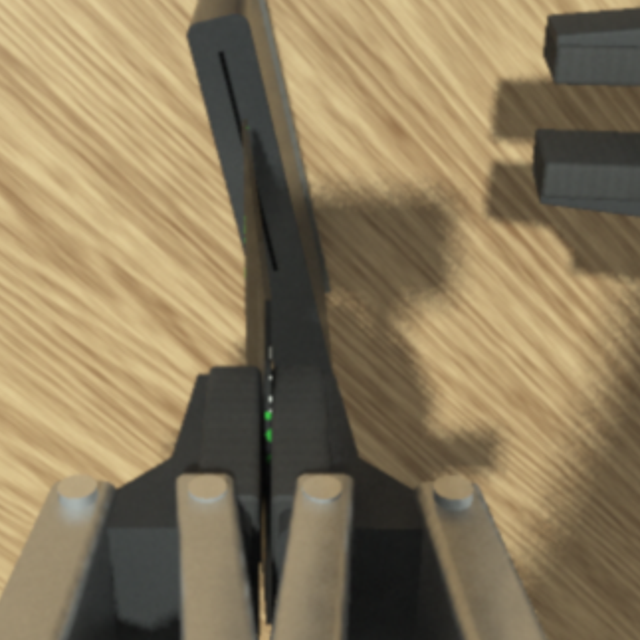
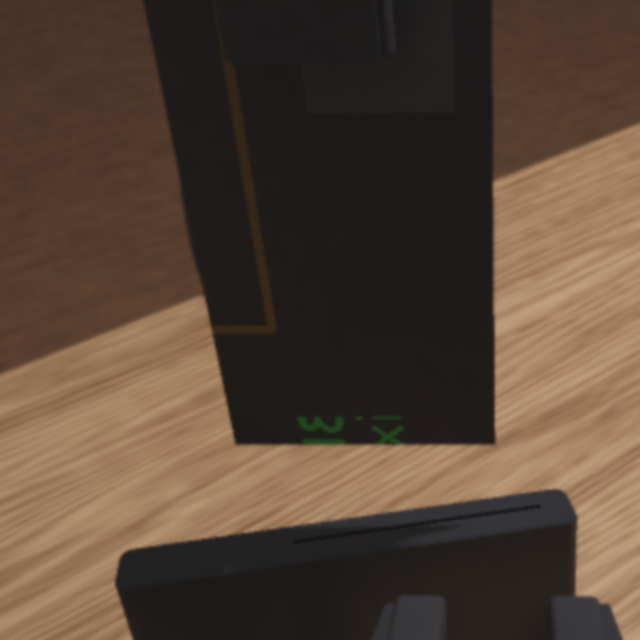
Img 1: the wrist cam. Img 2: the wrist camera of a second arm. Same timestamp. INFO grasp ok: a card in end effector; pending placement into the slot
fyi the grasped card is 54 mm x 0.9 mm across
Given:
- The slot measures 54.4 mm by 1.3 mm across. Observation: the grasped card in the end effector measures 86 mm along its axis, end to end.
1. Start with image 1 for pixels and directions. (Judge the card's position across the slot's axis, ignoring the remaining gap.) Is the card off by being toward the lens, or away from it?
Away from the lens, 9.9 mm.
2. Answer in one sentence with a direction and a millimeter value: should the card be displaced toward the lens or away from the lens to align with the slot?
It should be displaced 9.9 mm toward the lens.
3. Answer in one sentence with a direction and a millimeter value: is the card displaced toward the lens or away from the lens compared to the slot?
It is displaced 9.9 mm away from the lens.
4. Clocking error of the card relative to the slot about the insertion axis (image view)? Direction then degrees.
CW 13 deg
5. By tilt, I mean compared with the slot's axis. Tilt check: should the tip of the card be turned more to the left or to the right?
right
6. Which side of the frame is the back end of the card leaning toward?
Right
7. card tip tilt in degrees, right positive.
-3
